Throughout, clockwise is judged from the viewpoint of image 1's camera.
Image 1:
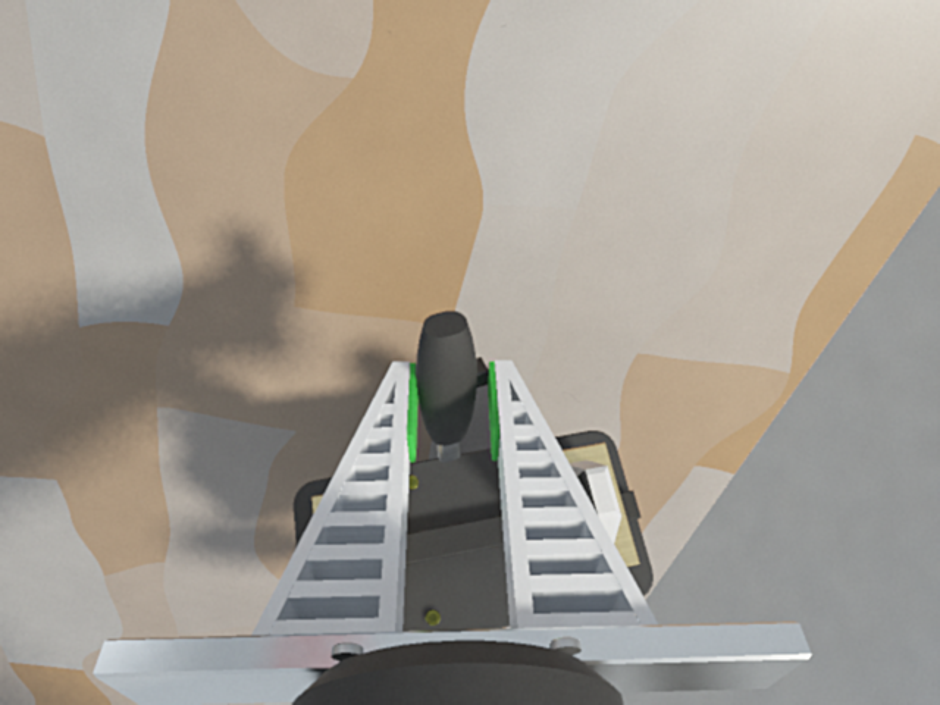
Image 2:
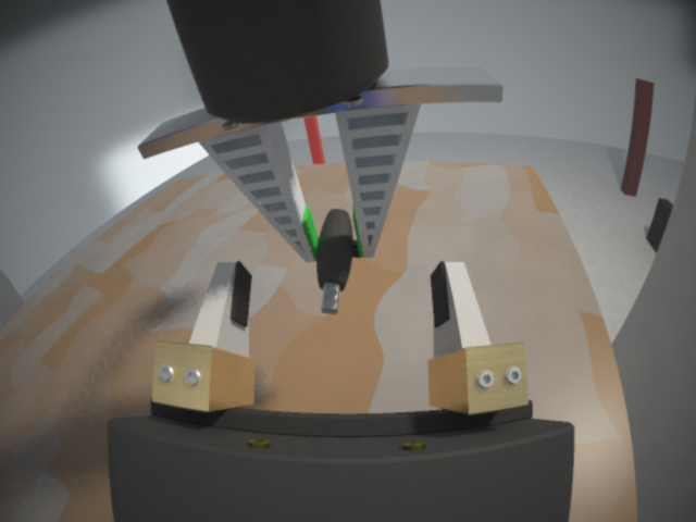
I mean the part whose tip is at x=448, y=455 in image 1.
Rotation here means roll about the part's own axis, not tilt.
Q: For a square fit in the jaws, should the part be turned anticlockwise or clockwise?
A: Clockwise
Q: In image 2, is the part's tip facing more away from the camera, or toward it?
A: Toward
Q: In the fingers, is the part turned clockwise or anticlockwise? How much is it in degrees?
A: Anticlockwise, 19°
